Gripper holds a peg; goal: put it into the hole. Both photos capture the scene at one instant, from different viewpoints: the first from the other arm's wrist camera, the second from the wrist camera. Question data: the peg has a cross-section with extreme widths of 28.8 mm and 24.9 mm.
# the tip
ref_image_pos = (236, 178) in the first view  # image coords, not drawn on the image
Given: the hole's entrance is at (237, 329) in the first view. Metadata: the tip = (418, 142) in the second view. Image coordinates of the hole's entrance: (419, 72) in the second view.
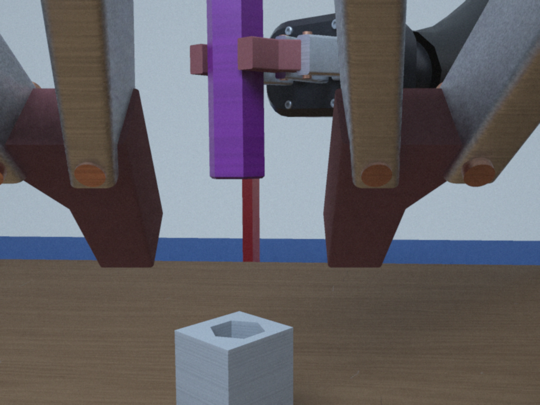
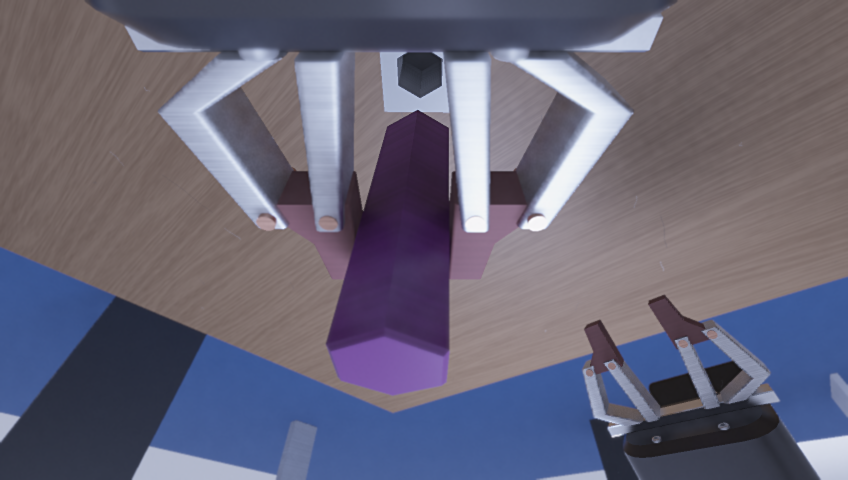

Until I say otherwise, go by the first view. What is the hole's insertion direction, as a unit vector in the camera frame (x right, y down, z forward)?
[0.00, 0.99, 0.11]
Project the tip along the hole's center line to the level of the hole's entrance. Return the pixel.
(238, 330)
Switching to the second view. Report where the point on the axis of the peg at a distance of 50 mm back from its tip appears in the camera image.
(408, 218)
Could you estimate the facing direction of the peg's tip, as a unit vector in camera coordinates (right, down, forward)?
[0.05, -0.69, 0.73]
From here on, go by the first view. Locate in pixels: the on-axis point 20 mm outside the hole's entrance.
(237, 291)
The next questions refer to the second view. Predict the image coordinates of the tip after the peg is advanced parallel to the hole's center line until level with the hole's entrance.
(422, 73)
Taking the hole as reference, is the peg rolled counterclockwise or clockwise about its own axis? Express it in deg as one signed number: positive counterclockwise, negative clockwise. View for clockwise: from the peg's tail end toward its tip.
0
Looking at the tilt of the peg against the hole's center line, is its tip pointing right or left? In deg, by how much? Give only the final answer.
right, 2°
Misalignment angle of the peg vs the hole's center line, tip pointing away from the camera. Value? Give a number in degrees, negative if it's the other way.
+1
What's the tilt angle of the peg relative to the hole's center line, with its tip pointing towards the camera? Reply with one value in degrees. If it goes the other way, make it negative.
-1
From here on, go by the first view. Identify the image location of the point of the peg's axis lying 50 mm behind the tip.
(235, 77)
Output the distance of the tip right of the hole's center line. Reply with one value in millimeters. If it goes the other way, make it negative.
+1
